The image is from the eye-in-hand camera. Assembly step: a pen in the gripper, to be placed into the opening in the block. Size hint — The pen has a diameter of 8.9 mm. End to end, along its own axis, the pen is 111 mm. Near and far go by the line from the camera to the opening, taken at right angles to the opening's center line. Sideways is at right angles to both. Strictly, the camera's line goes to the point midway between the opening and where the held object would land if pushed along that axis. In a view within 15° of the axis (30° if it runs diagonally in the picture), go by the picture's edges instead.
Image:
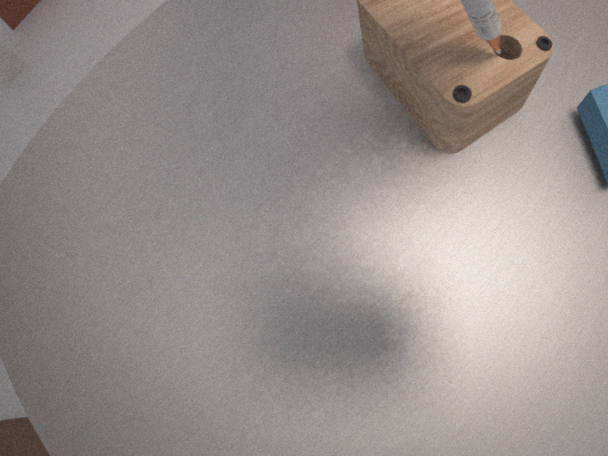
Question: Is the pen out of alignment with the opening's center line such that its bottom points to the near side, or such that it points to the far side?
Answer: Far side
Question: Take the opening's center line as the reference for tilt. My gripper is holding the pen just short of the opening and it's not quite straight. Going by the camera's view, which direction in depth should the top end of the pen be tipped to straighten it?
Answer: Away from the camera
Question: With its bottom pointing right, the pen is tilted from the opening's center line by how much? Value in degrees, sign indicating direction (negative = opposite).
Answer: 23
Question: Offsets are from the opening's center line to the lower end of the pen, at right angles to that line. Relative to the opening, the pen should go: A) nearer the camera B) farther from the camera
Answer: B
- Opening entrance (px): (507, 47)
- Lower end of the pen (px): (499, 53)
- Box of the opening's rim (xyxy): [491, 35, 522, 59]
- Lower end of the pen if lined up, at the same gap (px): (508, 44)
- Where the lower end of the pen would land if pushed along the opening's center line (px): (498, 55)
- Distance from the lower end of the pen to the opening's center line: 5.9 mm
